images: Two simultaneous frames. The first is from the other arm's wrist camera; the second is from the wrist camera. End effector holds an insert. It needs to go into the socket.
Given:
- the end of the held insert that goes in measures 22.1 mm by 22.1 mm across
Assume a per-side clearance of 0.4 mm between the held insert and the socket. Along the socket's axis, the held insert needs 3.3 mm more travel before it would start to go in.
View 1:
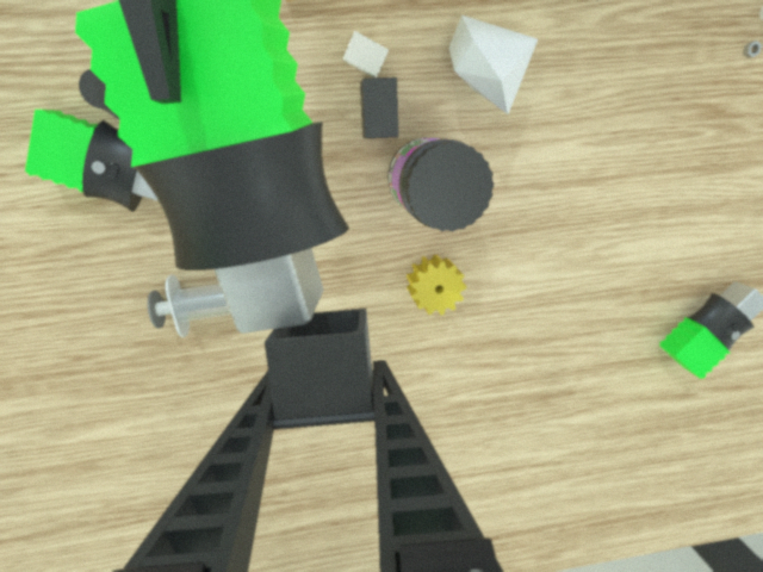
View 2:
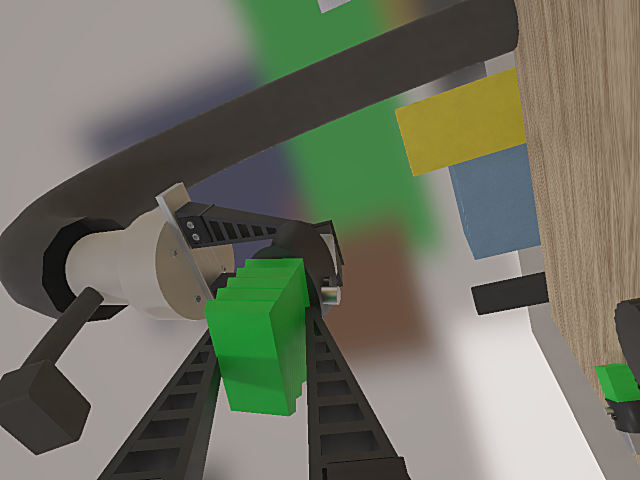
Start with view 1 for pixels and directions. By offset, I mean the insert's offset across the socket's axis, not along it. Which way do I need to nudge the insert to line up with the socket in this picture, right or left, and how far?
Right, 10 mm
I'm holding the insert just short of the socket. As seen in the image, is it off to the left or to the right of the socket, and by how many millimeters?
To the left, 10 mm
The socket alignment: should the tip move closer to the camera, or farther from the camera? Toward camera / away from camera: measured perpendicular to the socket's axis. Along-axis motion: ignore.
Closer
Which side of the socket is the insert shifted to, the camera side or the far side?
The far side, 6 mm.
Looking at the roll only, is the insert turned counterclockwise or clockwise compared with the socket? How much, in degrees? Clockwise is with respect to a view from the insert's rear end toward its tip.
7° clockwise
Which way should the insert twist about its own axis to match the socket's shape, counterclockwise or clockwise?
Counterclockwise
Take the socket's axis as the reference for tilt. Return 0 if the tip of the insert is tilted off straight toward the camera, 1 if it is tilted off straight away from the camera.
1
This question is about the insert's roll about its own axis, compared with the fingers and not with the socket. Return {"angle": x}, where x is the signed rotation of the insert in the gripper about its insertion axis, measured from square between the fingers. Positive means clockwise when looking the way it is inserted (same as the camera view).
{"angle": -3}
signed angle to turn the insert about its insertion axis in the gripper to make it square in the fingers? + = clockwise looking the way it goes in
+3°
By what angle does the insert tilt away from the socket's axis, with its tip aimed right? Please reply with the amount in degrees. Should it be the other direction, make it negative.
10
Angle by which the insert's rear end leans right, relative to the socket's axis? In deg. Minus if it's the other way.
-10
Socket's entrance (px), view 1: x=320, y=323
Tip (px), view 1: x=283, y=311
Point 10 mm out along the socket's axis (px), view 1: x=316, y=290
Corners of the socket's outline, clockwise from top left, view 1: x=288, y=315, x=360, y=309, x=357, y=331, x=273, y=339
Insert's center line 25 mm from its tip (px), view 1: x=257, y=233
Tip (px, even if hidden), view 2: x=314, y=254
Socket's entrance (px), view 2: x=311, y=271
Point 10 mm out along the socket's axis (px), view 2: x=311, y=281
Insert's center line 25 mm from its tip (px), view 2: x=300, y=277
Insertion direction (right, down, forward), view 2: [0.01, -0.46, 0.89]
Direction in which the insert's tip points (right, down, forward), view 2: [0.23, -0.38, 0.90]
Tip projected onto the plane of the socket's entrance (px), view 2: x=314, y=250
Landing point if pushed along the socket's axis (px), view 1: x=284, y=322
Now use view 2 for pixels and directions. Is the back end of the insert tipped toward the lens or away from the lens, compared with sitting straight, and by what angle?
Toward the lens, 4°
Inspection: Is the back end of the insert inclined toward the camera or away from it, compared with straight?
The back end is inclined 4° toward the camera.
